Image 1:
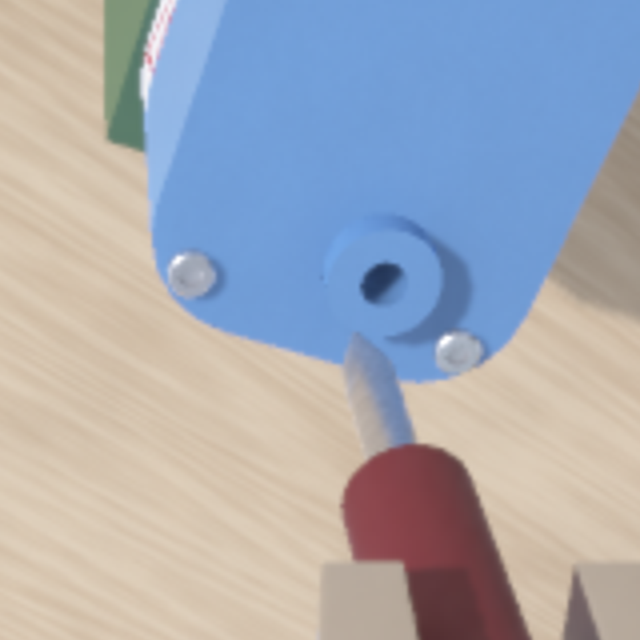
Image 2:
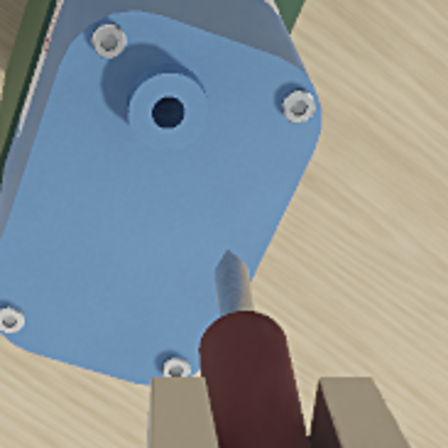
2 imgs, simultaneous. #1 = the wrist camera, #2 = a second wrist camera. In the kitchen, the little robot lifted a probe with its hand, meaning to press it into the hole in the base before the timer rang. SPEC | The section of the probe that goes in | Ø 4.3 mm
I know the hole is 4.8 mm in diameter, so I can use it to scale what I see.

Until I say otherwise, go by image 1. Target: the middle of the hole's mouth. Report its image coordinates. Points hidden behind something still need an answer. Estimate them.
[384, 284]
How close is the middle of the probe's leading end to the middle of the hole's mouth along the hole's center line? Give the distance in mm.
28 mm
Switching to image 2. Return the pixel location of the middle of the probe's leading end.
[228, 251]
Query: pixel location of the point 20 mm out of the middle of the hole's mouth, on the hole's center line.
[177, 166]
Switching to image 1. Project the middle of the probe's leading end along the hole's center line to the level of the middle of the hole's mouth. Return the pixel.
[322, 204]
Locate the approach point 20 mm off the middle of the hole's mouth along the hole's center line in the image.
[412, 380]
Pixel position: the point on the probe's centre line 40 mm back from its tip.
[444, 617]
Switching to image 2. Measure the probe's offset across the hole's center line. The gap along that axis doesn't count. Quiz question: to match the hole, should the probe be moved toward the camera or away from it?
Toward it
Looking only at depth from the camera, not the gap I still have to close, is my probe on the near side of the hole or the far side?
It's on the far side.
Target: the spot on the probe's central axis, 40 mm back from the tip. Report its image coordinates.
[253, 419]
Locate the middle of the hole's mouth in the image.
[168, 112]
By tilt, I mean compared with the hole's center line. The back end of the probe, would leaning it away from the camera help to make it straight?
Yes
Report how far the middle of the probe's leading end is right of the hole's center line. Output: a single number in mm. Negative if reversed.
4
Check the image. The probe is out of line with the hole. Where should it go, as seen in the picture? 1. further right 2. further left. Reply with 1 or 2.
2
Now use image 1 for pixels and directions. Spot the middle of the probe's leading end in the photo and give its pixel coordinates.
[355, 334]
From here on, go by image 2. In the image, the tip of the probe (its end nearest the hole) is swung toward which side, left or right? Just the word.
right
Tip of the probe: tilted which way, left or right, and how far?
2° to the right
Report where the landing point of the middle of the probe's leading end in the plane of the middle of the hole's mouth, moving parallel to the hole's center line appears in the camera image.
[209, 169]
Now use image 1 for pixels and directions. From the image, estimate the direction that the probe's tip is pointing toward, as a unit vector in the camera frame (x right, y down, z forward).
[-0.06, -0.63, 0.77]
